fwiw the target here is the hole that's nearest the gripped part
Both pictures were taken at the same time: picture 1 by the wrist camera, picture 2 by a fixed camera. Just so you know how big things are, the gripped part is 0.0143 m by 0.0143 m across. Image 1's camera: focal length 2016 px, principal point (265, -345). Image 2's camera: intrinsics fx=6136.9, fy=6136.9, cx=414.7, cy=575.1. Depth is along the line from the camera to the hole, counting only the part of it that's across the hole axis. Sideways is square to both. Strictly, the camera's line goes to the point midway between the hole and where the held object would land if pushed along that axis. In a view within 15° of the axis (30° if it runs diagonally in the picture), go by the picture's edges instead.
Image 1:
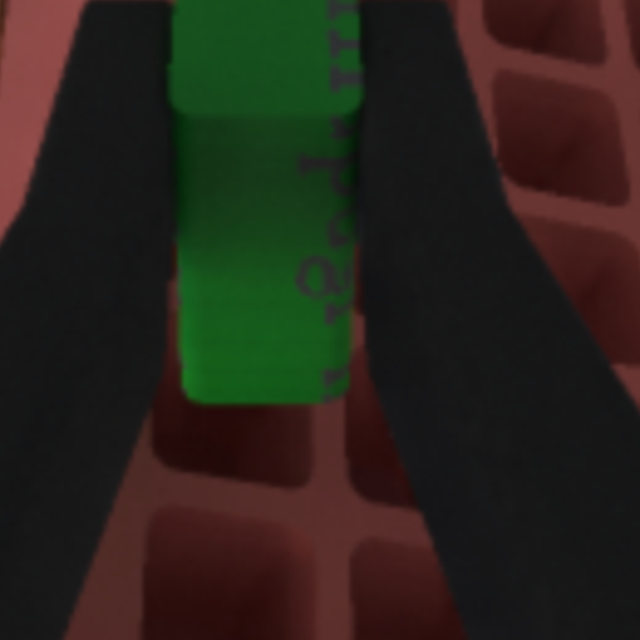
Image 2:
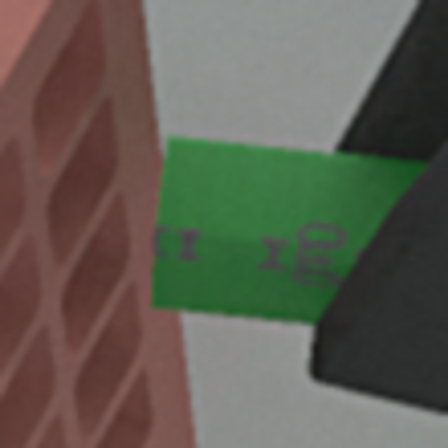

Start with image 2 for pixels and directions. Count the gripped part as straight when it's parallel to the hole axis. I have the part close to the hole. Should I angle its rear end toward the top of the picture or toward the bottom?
Bottom
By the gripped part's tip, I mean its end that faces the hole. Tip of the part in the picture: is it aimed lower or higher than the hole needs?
lower
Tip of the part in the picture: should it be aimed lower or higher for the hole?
higher
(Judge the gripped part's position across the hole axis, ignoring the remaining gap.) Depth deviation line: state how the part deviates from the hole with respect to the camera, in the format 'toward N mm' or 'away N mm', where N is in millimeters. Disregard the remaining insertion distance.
away 1.6 mm
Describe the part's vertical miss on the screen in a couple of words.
Too far down
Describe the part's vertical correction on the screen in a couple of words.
Move it up
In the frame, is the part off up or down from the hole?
down
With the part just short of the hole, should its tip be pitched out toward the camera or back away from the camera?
Back away from the camera
